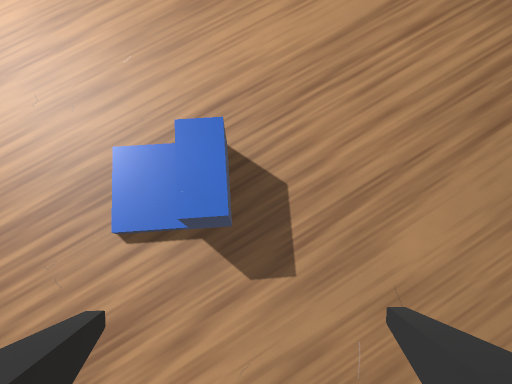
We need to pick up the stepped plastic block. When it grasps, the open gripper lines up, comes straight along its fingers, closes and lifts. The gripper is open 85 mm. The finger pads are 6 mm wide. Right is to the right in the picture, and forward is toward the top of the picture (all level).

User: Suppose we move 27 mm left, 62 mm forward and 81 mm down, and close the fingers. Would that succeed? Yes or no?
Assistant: Yes
